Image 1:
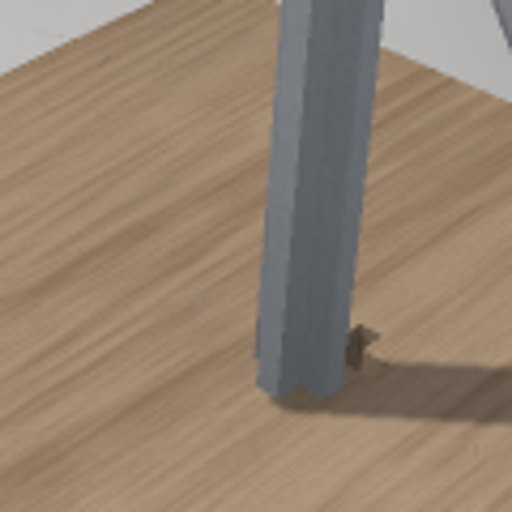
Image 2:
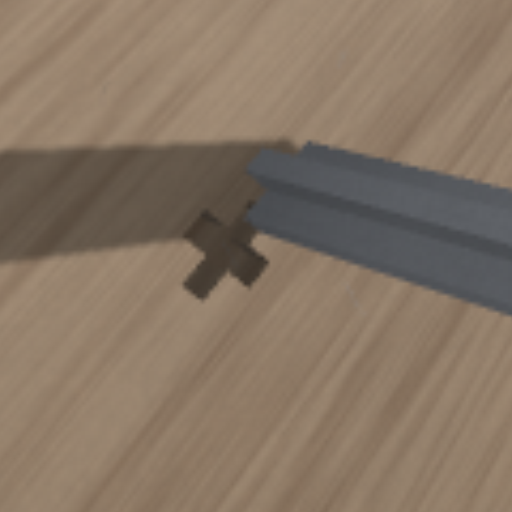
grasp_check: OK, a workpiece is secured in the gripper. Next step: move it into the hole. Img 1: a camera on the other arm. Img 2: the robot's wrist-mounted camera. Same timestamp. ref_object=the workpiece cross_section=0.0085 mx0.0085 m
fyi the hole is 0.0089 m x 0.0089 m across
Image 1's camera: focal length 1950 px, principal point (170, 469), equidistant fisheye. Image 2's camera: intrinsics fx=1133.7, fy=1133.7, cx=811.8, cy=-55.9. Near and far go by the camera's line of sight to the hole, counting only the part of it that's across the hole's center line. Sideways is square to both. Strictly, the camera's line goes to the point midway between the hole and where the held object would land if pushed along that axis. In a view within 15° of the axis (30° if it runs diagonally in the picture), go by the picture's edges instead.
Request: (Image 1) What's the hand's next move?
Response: Tilt the workpiece's tail end 3° to the left, pivoting on its leading end. Shift the workpiece 4.0 mm to the right and 5.5 mm away from the viewer. Then slide it straight in.
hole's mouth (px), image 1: (341, 350)
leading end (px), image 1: (297, 372)
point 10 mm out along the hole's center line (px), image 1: (346, 262)
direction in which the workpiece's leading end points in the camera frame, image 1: [-0.03, 0.75, 0.66]
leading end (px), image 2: (285, 186)
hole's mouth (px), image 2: (227, 249)
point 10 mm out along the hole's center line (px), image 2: (294, 272)
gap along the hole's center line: 1.4 mm
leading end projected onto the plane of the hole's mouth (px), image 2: (276, 183)
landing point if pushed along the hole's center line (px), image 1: (297, 384)
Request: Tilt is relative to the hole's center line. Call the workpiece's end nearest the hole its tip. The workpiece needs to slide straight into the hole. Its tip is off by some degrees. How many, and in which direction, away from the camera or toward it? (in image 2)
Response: 3 degrees, away from the camera.
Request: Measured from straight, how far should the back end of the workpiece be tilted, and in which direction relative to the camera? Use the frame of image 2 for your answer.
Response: 3°, away from the camera
